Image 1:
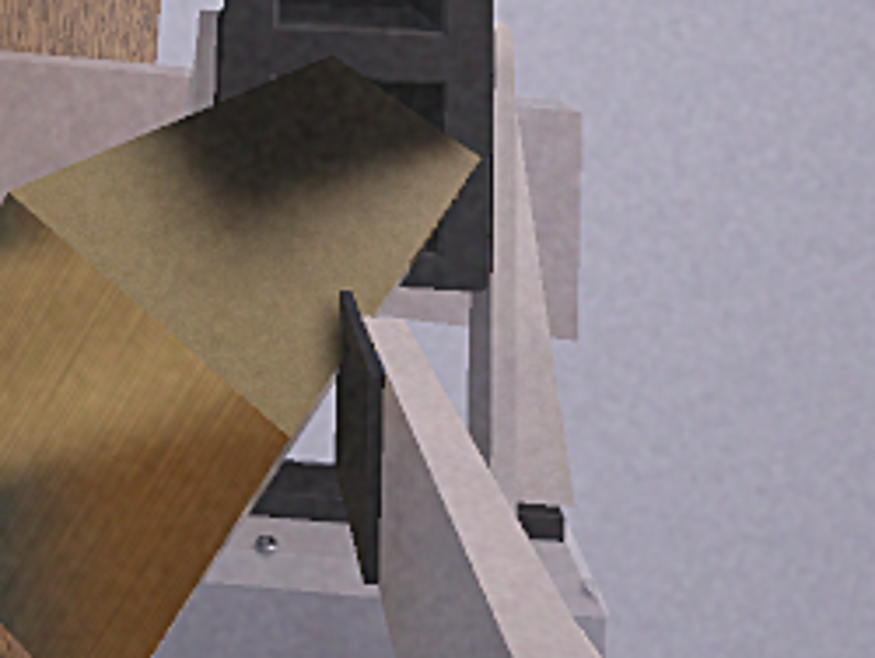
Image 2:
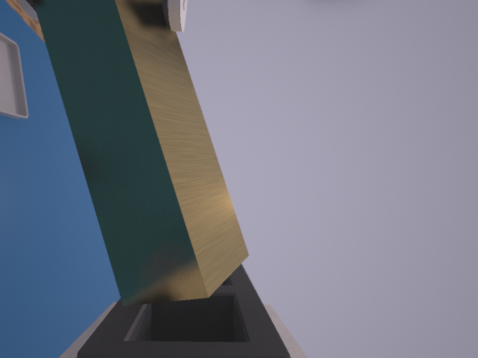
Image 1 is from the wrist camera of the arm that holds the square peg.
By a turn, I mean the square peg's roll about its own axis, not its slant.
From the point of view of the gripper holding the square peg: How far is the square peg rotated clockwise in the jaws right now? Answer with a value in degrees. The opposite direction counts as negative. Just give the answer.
30
